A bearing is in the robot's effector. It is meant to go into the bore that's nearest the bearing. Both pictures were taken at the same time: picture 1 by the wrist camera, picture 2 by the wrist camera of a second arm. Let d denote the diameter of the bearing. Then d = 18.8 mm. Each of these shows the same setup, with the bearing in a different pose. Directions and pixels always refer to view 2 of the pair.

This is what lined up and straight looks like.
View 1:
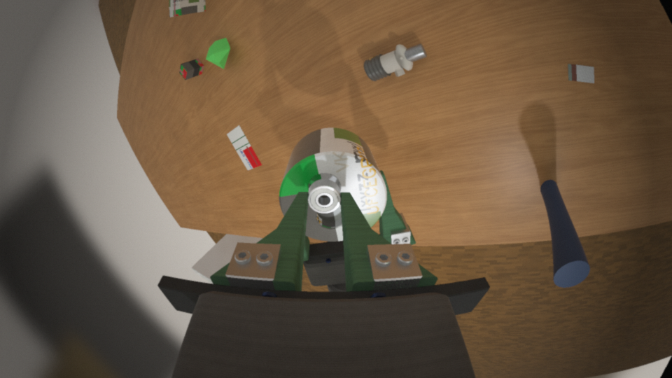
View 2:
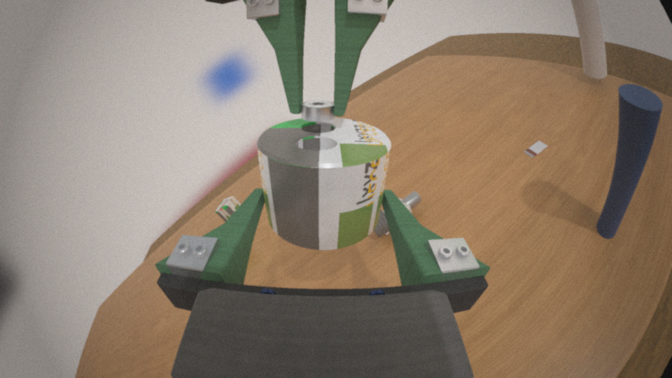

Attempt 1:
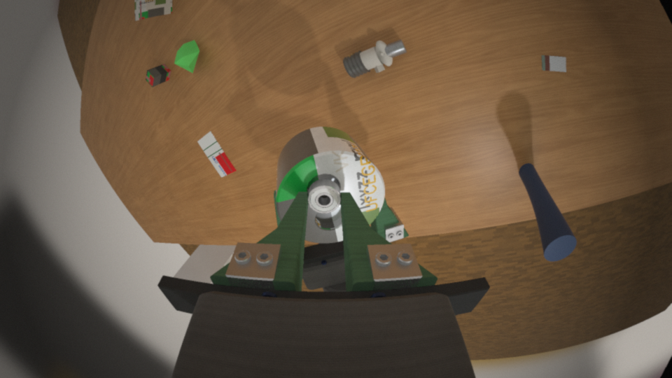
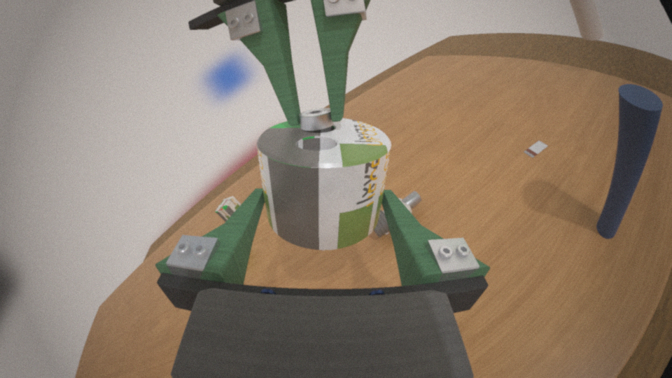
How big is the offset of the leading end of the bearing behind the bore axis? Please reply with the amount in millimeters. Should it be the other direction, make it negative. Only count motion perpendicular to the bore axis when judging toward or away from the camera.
-1.8
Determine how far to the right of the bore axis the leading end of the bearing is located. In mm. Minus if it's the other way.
-0.3
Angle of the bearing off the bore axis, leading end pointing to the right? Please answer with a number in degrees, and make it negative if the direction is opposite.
9

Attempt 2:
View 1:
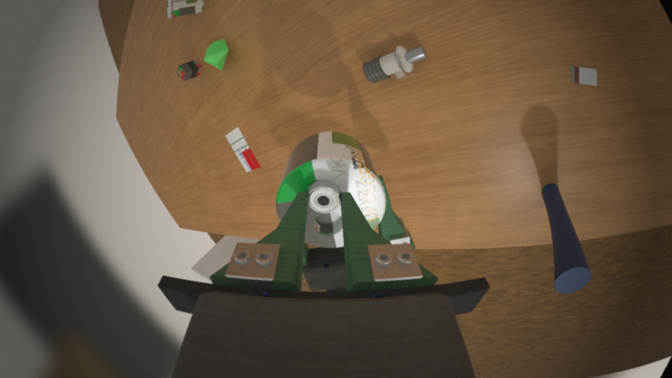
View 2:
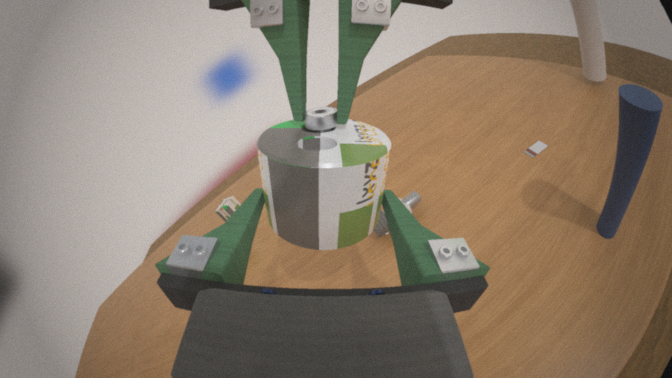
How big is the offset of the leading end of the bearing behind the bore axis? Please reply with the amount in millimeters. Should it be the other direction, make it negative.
1.4
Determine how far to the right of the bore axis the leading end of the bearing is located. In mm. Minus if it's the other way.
2.2
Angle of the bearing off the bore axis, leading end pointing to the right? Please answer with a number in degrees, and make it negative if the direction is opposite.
7
